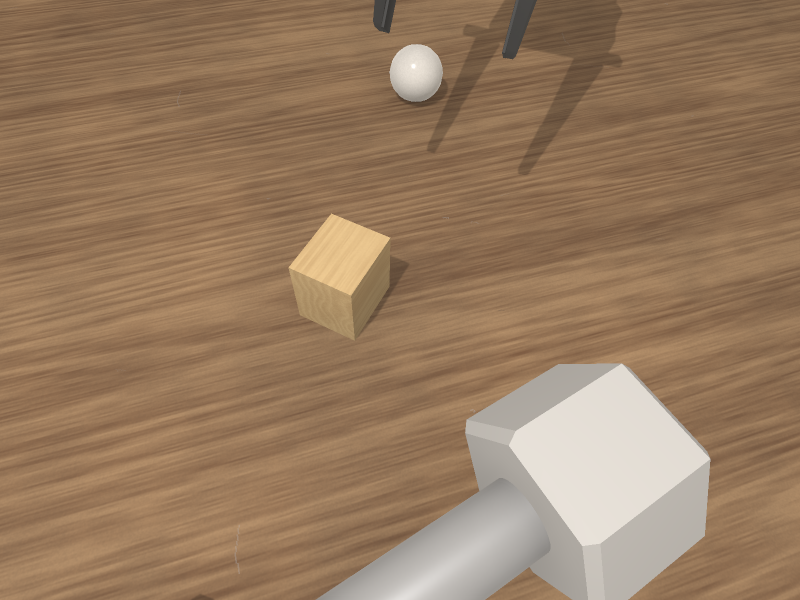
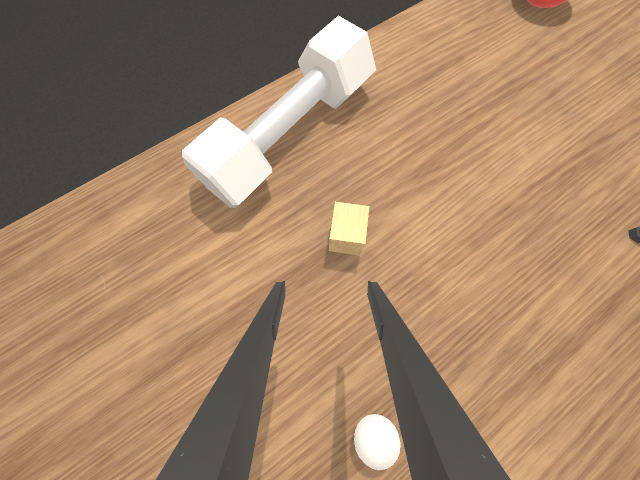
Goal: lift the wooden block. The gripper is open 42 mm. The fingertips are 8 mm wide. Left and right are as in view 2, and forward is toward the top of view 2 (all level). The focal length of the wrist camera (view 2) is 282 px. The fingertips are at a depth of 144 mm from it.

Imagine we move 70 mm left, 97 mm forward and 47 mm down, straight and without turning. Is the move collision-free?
No.
